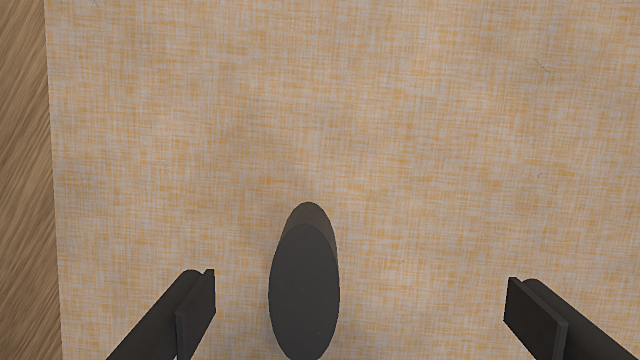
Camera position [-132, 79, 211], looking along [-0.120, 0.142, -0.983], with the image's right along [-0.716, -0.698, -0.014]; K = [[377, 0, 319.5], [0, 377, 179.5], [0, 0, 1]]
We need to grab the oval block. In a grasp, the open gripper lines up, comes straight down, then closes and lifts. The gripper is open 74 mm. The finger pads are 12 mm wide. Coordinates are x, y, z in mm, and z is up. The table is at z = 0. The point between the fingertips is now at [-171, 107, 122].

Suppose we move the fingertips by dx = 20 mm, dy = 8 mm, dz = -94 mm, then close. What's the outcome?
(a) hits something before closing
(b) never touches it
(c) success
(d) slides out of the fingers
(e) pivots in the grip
b
